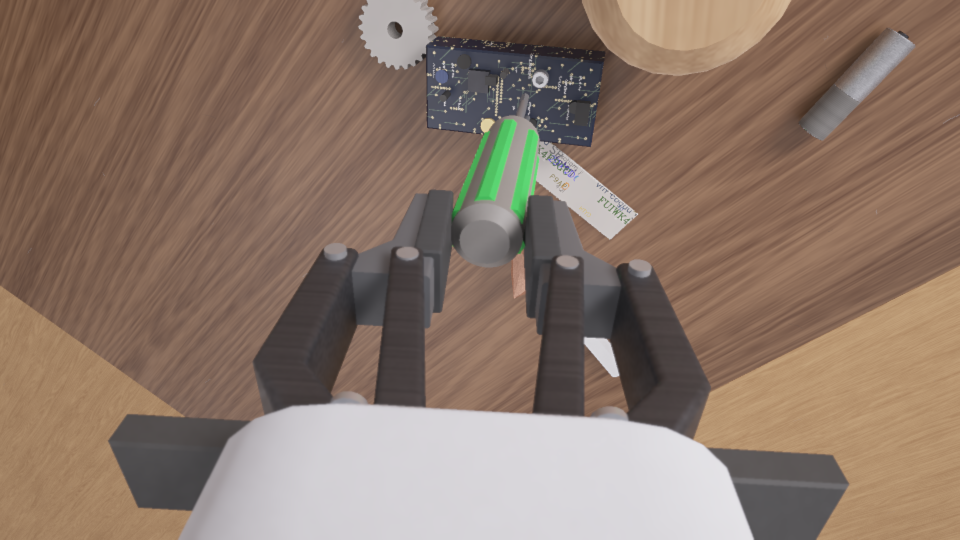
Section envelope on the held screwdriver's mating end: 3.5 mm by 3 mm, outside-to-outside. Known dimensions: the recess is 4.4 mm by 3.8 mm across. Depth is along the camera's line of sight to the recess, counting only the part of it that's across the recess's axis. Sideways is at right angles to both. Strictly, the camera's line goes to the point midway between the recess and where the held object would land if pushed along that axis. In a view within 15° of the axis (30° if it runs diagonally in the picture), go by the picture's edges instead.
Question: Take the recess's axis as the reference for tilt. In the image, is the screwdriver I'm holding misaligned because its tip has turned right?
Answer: No
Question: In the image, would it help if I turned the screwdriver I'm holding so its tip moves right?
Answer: Yes
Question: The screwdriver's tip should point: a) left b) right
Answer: b
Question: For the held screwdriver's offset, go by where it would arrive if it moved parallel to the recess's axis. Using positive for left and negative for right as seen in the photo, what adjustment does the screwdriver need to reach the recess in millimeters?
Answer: -2 mm
